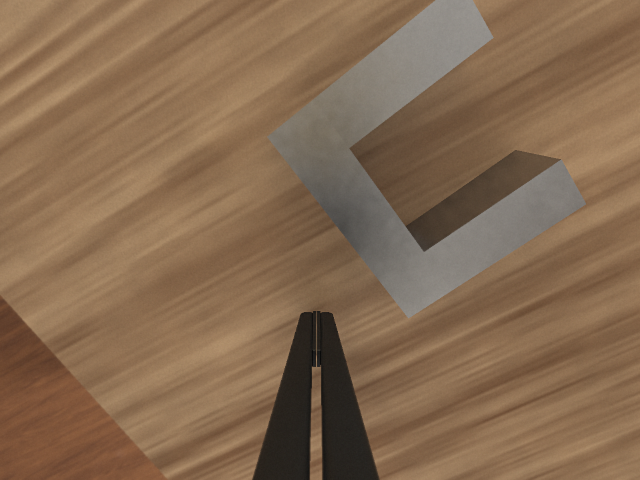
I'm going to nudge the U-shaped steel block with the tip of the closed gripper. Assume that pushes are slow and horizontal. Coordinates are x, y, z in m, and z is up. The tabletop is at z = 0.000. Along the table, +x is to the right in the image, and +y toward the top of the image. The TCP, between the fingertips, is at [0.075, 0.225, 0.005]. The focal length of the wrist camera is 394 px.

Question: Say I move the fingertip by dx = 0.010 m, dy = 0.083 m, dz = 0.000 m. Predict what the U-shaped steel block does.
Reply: It slides, and turns clockwise by about 30° (seen from above).

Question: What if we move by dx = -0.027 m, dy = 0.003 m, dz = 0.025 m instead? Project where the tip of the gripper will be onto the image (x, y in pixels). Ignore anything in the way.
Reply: [235, 346]

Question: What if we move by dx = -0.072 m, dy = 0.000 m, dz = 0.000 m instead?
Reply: [133, 318]

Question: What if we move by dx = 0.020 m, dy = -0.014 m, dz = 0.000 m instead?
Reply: [364, 348]

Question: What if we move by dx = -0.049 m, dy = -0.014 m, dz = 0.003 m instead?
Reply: [194, 353]

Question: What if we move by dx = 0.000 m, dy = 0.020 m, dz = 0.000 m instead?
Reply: [316, 271]
